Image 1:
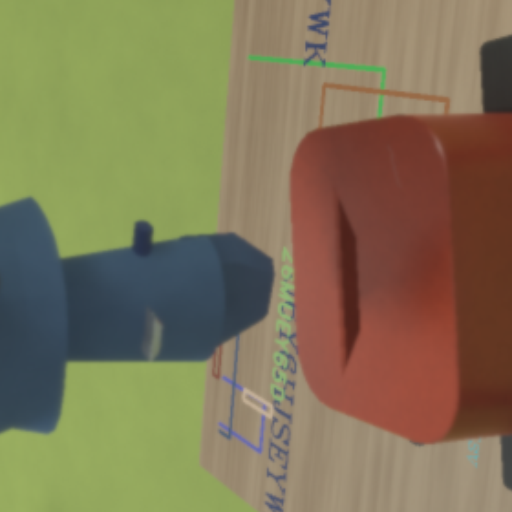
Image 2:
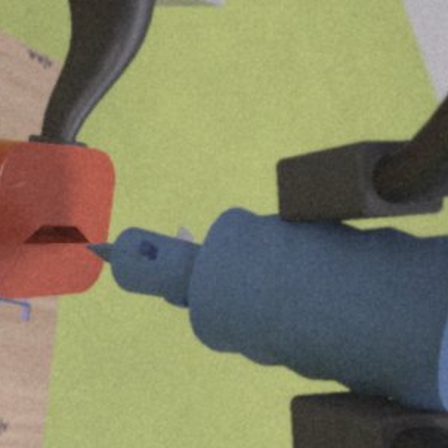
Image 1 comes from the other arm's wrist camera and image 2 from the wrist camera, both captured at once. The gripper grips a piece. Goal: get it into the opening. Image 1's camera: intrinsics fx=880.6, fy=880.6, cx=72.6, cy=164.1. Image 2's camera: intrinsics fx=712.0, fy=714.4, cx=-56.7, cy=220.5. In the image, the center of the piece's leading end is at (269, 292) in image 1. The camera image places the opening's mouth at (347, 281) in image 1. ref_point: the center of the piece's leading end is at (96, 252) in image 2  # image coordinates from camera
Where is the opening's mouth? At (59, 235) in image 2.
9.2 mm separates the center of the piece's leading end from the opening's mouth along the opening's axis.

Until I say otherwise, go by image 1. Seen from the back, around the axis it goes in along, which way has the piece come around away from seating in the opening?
Clockwise
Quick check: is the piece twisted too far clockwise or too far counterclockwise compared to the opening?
clockwise
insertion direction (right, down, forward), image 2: [-0.62, -0.16, 0.77]
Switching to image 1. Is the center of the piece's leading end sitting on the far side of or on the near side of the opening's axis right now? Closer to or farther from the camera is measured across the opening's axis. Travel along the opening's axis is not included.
far side
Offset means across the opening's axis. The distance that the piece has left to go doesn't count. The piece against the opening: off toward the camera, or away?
away
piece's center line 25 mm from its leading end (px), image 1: (61, 310)
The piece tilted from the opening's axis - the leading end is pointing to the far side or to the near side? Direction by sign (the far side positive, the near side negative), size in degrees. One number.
+1
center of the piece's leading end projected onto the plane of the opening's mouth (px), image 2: (61, 243)
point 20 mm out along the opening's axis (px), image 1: (187, 292)
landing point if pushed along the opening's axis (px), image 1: (339, 287)
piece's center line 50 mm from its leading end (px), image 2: (378, 312)
